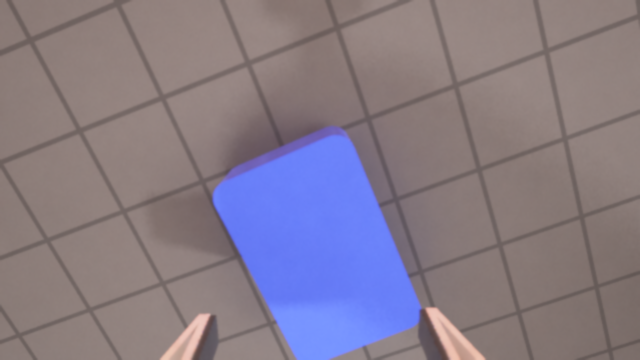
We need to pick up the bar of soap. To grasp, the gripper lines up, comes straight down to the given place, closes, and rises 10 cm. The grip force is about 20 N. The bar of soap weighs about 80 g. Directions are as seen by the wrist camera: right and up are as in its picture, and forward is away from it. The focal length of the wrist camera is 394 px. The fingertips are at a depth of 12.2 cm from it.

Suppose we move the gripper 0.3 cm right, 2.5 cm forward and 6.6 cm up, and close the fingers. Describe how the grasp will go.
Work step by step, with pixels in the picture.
Open fingertips: [242, 127] and [408, 123]
Their height above the table: 0.7 cm
Way in: clear.
The fingers overlap it by 1.7 cm from their tips.
They meet a corner or a slope.
That's too steep for friction to hold.
Answer: It slips out as the fingers close.
